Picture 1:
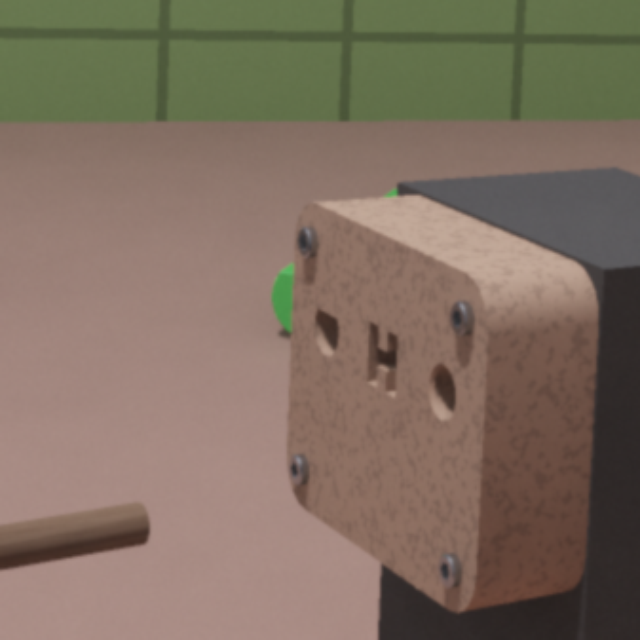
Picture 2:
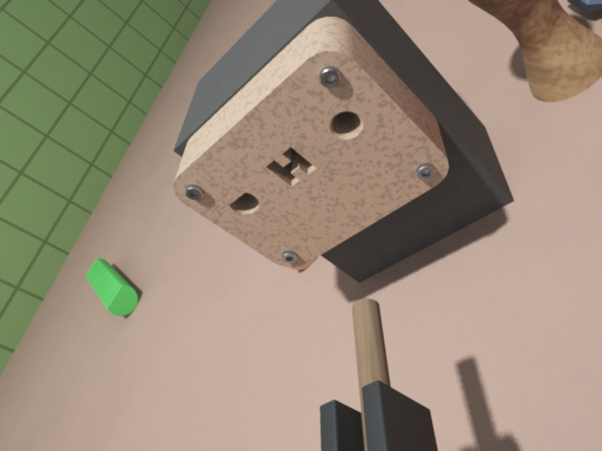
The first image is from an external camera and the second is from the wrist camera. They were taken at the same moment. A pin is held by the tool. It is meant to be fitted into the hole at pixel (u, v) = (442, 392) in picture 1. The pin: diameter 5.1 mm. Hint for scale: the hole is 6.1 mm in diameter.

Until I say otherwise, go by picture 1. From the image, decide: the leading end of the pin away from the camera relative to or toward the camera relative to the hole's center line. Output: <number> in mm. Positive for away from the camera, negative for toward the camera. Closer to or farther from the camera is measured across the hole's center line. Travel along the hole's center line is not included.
+13.1
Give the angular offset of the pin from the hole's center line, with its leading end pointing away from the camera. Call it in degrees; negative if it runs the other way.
+3
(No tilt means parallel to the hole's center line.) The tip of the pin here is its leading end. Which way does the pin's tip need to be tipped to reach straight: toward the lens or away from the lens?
Toward the lens, by 3°.
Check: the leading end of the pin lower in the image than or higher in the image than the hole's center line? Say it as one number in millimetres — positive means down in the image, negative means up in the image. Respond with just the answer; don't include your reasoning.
+10.5
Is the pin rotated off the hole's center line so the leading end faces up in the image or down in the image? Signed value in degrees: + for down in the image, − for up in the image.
-1
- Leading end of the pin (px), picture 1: (140, 523)
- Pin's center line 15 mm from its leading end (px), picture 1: (14, 545)
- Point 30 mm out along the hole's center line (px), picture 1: (208, 422)
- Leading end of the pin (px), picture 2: (365, 306)
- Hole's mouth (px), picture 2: (346, 125)
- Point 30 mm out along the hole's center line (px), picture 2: (351, 228)
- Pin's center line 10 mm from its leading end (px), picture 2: (371, 354)
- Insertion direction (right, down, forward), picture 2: [0.04, -0.71, 0.70]
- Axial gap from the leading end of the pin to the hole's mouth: 34.2 mm
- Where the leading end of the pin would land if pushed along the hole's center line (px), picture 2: (357, 184)
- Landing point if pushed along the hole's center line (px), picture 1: (404, 482)
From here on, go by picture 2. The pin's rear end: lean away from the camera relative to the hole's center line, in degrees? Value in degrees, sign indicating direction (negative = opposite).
-2
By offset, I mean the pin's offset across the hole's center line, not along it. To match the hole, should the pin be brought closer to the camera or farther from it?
Closer
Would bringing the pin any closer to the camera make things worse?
No
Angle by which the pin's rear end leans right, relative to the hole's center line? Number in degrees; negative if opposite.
+2
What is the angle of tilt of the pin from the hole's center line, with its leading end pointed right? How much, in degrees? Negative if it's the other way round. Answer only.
-2
